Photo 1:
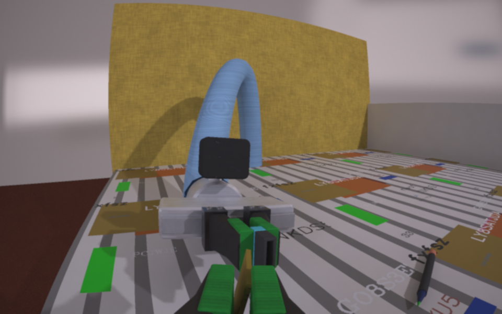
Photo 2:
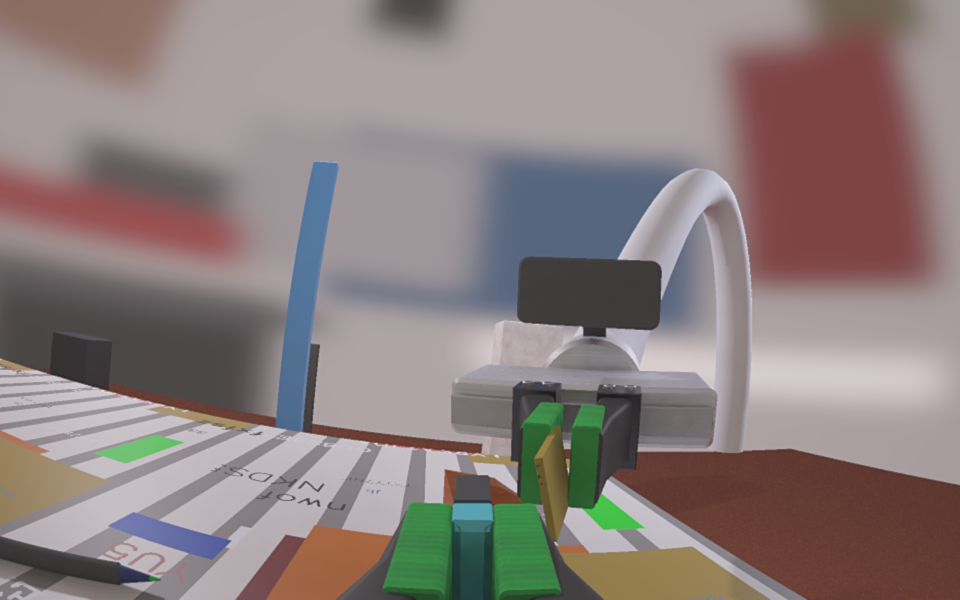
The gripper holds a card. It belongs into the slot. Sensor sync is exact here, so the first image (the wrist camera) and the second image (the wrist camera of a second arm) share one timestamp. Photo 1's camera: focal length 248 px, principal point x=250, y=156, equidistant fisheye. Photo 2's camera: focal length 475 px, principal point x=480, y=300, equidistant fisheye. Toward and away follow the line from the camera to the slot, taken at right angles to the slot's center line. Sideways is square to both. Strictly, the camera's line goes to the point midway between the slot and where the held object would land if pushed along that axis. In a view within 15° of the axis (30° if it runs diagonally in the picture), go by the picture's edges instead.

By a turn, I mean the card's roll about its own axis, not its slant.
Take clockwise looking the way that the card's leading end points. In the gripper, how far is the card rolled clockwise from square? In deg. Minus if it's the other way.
12
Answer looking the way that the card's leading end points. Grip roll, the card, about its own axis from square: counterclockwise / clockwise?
Clockwise
